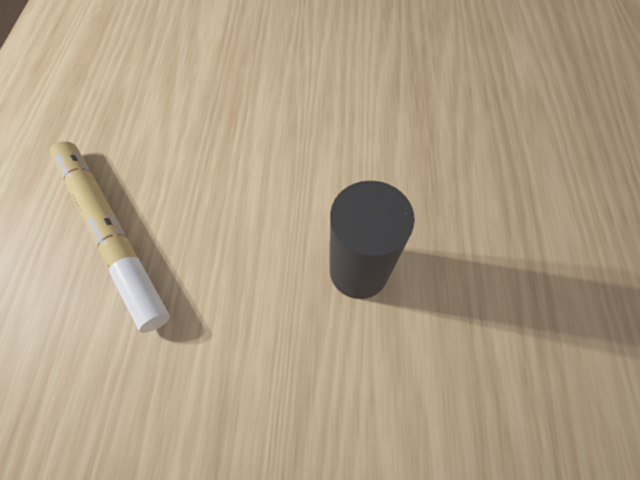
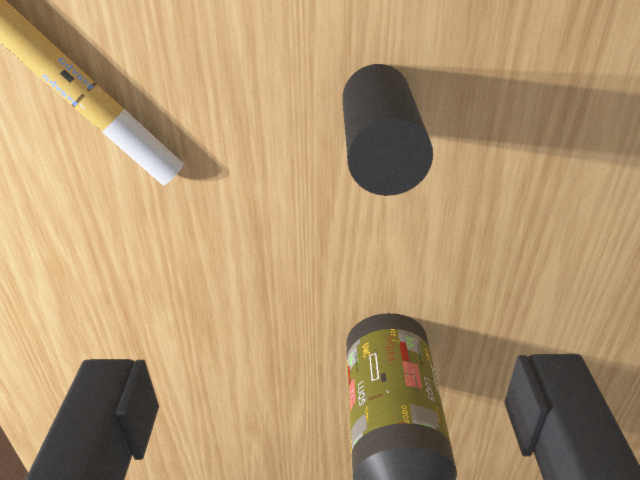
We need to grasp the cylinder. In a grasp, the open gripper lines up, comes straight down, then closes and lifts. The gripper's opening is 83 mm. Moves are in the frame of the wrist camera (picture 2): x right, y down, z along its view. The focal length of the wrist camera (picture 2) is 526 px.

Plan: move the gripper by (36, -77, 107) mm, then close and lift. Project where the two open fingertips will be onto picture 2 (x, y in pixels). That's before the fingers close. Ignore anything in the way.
(312, 140) and (503, 136)

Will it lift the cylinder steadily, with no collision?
Yes

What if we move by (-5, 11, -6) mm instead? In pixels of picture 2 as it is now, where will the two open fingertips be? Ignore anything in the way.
(123, 438) and (498, 435)

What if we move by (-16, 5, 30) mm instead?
(131, 370) and (418, 367)
